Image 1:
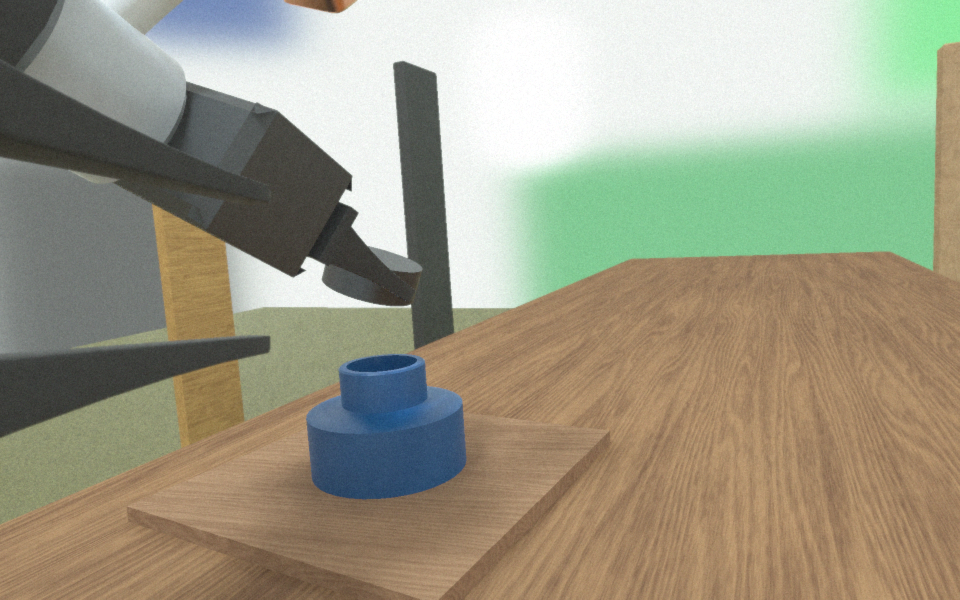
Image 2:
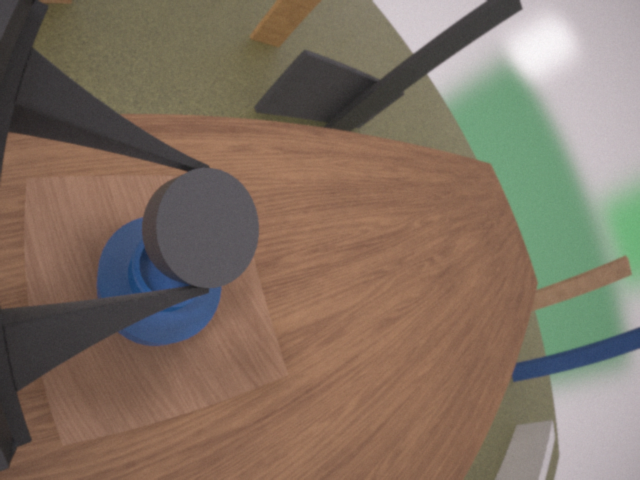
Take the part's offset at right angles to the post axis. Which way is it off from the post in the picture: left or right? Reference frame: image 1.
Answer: Left
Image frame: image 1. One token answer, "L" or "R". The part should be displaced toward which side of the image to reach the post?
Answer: R
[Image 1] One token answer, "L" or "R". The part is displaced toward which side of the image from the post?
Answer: L
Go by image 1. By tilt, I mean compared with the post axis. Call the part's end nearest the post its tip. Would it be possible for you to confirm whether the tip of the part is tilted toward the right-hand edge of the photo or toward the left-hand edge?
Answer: It is tilted toward the left-hand edge.
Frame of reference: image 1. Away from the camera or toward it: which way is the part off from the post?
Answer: away
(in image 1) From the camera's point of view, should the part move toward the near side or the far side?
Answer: Toward the near side.
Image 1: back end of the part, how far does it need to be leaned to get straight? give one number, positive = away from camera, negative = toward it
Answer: +9.2°
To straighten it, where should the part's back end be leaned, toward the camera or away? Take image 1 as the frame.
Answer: It should be leaned away from the camera.
